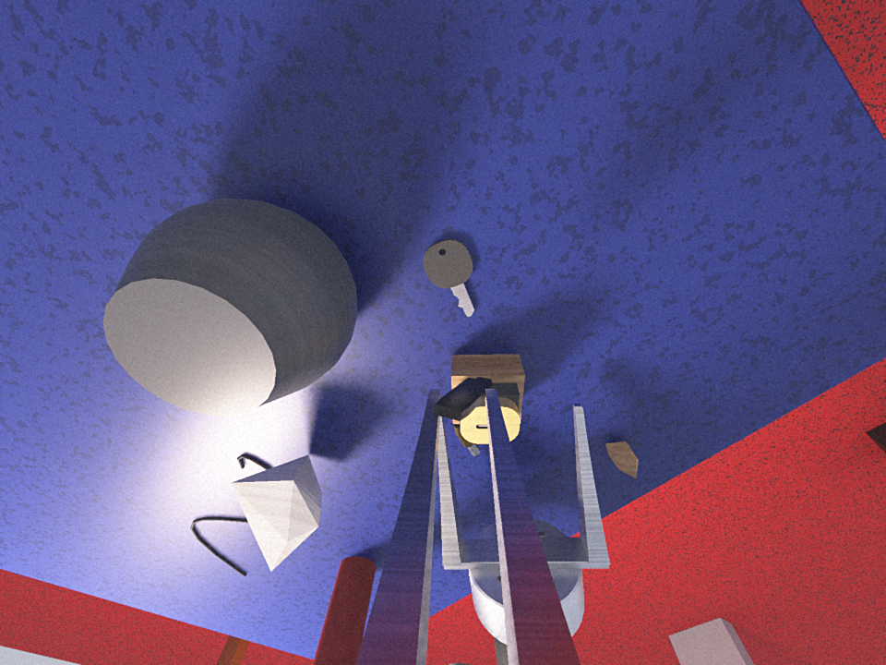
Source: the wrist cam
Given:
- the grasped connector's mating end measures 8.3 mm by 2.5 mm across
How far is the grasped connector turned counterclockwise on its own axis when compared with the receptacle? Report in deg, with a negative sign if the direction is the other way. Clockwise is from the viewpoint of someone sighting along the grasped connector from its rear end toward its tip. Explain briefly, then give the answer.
Across its tip, its midline runs from (477, 378) to (492, 381)
Matched to the receptacle, that would run from (477, 378) to (492, 381)
So it's rolled about 0°
Final answer: 0
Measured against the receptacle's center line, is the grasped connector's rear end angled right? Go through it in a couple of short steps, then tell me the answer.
Tip at (484, 379)
30 mm back along its center line: (461, 400)
If it were straight, that would be at (489, 422)
The difference has a component of 25.6 px left
At about 2.27 px/mm, that's 25.6 / 2.27 = 11.3 mm
Its rear end leans asin(11.3 / 30) = 22° that way, so its tip points right
Final answer: No
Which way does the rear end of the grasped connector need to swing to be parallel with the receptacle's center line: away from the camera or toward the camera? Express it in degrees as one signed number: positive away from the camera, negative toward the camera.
21
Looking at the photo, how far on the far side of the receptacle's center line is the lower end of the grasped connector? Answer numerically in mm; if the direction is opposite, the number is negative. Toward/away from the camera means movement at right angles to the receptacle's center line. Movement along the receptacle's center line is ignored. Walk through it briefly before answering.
Tip at (484, 379), receptacle at (484, 426)
Gap along the axis ≈ 6.2 mm
Pushed straight in, it lands at (483, 372)
Its miss has a component of 53.6 px toward the camera
Scale that way ≈ 1.36 px/mm
Offset = 53.6 / 1.36 = 39.4 mm
Final answer: -39.4
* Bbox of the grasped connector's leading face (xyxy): [477, 376, 492, 383]
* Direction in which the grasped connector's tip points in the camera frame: [0.44, -0.18, 0.88]
